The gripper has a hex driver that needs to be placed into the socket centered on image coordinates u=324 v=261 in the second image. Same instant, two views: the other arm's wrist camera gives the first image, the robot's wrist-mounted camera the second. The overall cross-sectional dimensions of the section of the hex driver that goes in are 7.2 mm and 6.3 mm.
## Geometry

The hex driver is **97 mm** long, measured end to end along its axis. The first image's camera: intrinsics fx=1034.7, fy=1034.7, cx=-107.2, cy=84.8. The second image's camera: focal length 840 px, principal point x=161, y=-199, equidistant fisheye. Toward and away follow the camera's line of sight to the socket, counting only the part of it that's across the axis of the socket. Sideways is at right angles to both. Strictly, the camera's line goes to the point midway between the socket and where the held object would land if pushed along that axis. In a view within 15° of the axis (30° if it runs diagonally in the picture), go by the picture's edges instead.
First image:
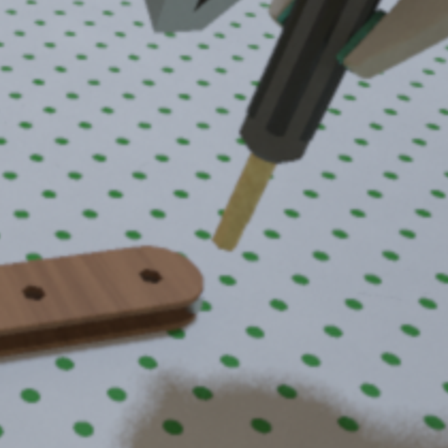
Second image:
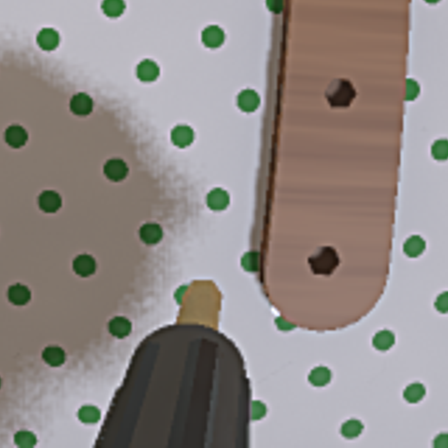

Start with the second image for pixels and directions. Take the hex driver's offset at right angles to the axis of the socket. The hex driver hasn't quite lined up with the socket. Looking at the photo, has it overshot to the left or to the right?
It has overshot to the left.
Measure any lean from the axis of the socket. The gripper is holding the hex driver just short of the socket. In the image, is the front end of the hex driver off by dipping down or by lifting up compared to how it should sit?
up
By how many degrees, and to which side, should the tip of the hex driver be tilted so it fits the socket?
6° to the left
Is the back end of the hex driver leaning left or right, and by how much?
Left, 6°
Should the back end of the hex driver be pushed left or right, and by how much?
Right, 6°
